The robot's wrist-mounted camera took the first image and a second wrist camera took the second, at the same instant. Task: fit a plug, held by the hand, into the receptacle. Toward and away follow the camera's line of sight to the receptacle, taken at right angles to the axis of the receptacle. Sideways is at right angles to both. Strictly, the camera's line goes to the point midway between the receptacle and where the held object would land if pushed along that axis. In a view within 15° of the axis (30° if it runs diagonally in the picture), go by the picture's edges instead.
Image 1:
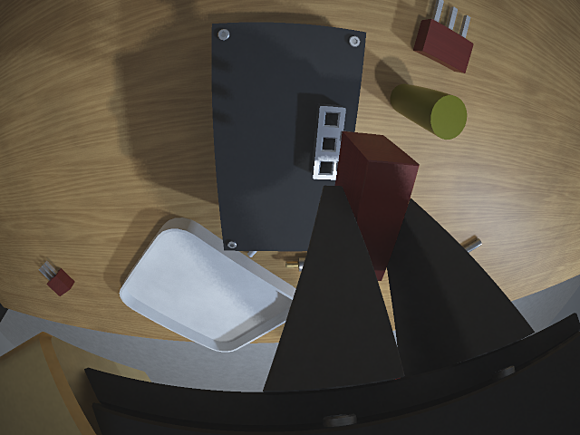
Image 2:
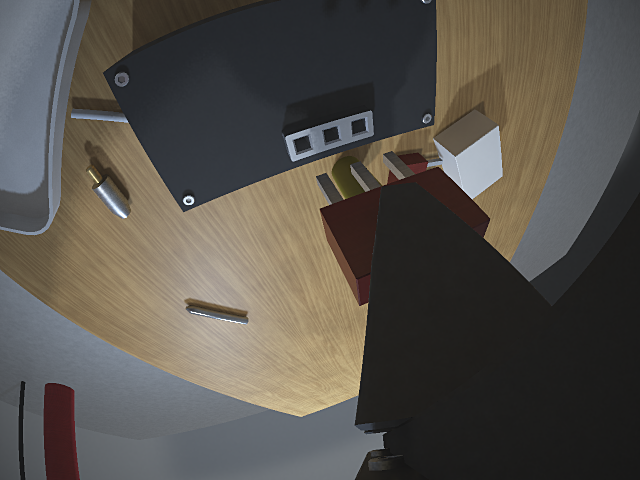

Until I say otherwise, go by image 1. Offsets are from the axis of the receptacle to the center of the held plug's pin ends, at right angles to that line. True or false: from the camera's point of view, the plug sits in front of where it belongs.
False
